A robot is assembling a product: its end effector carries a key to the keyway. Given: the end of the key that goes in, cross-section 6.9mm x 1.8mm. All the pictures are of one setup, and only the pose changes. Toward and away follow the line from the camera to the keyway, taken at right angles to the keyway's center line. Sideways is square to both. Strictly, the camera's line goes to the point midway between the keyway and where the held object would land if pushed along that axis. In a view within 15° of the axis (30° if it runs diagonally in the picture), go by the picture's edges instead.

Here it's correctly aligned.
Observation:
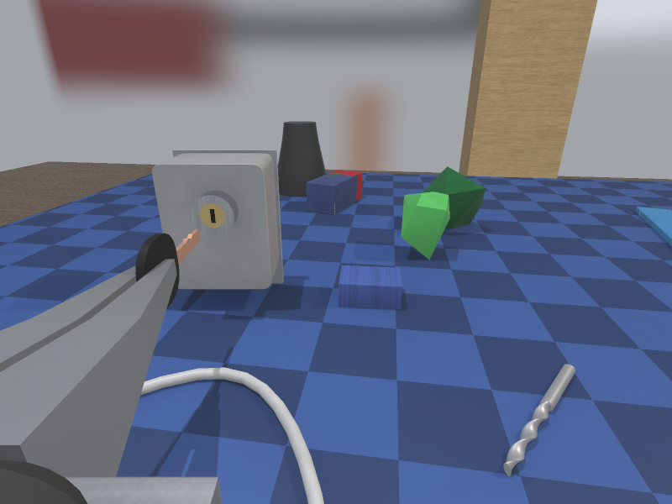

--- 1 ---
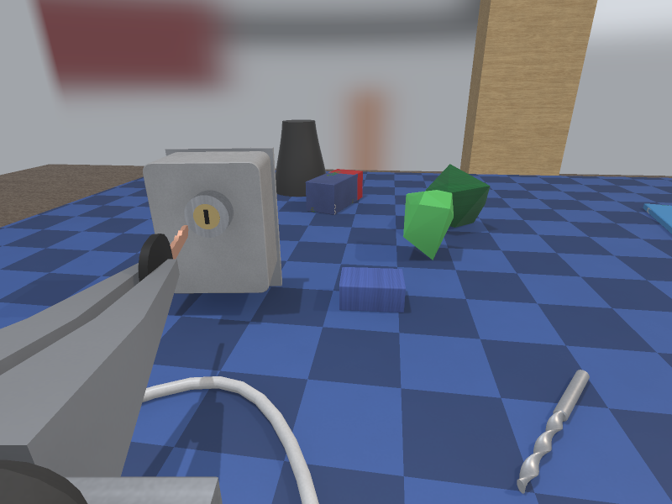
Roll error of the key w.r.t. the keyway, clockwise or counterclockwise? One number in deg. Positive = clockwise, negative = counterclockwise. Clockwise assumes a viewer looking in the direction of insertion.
1
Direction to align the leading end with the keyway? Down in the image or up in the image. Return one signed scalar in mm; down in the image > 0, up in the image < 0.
0
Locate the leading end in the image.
(186, 227)
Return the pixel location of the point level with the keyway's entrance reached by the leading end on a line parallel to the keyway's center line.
(197, 216)
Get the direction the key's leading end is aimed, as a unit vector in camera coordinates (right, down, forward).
[-0.11, -0.44, 0.89]

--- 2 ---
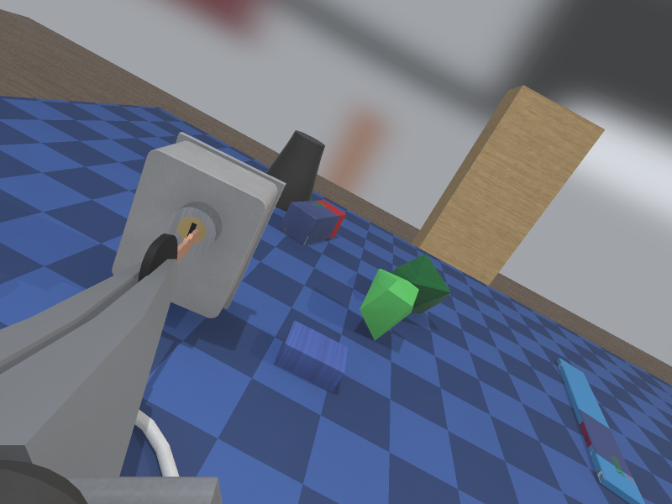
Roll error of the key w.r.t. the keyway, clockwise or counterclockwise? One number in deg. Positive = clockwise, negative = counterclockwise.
-13
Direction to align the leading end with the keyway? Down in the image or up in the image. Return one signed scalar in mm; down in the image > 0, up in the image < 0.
-1
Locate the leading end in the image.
(197, 231)
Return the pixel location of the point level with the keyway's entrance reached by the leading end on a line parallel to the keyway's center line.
(197, 231)
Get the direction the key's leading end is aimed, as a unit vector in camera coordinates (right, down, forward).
[0.00, -0.38, 0.92]

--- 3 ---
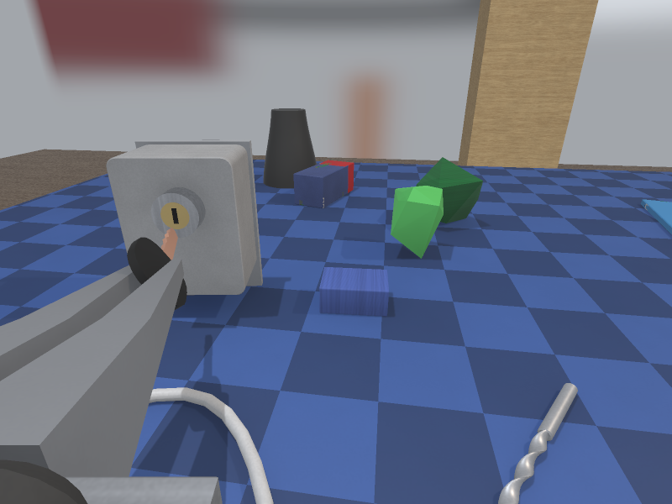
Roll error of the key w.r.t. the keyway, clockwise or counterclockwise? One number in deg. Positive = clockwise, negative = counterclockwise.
-28
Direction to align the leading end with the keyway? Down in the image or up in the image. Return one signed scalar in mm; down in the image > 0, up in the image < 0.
-5
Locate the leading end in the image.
(171, 230)
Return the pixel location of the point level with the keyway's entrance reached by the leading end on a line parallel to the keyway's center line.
(176, 226)
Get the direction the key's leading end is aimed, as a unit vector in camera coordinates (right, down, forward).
[-0.26, -0.40, 0.88]

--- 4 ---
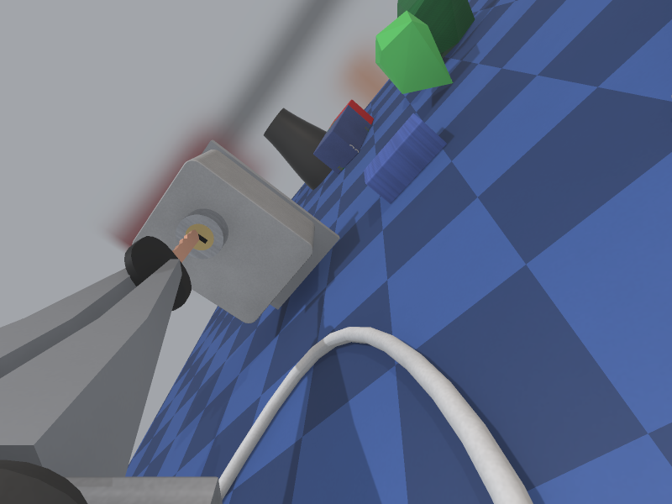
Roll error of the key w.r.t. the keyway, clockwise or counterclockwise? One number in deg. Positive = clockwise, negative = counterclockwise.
21
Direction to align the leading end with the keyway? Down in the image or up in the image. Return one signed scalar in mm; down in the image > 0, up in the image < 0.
3
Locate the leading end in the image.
(194, 232)
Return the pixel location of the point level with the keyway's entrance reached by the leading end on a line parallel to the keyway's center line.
(195, 231)
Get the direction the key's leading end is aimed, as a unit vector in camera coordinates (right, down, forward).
[-0.04, -0.38, 0.92]

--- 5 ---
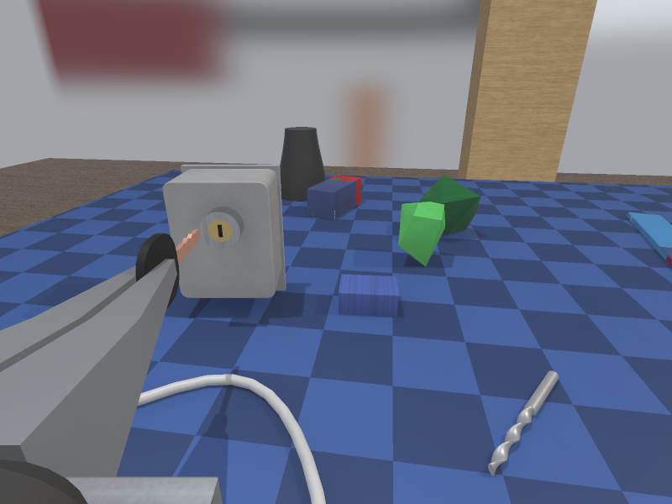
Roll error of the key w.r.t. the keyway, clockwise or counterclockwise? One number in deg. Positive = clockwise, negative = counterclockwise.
0
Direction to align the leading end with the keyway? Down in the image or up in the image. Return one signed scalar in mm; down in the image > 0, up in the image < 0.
12
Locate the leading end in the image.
(197, 231)
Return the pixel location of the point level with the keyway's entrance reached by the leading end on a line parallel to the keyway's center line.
(217, 210)
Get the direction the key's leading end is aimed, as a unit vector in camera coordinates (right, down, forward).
[0.00, -0.39, 0.92]

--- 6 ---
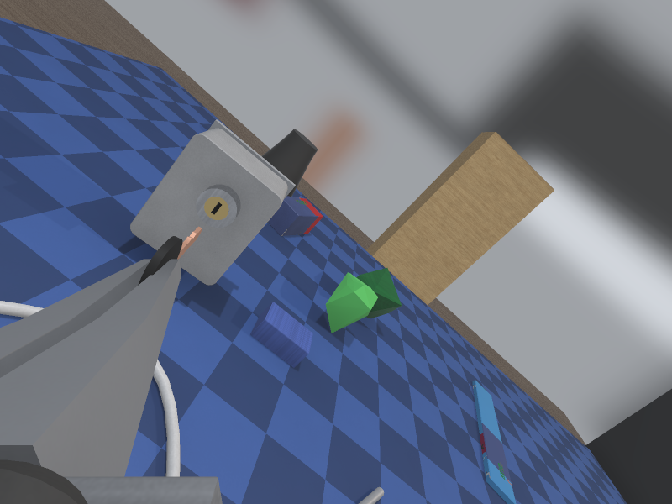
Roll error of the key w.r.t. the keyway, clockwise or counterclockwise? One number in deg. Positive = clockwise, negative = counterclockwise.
-13
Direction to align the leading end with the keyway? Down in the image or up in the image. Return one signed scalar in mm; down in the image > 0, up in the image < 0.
0
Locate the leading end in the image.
(199, 229)
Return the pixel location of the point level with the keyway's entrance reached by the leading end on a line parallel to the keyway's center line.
(219, 208)
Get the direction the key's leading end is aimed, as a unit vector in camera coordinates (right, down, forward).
[0.04, -0.41, 0.91]

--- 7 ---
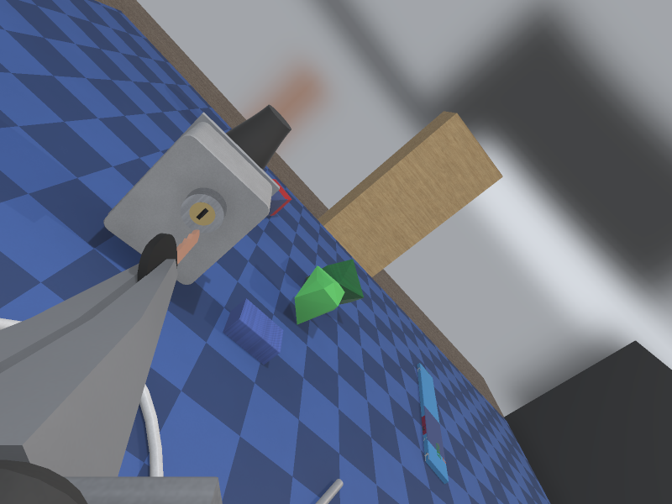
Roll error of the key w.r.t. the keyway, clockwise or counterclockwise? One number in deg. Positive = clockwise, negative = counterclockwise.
-41
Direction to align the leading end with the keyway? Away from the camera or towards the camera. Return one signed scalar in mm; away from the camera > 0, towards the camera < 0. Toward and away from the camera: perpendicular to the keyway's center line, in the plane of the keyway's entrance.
3
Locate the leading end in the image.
(197, 231)
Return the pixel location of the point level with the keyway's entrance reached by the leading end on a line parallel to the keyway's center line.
(208, 210)
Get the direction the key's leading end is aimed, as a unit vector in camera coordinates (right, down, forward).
[0.00, -0.38, 0.92]
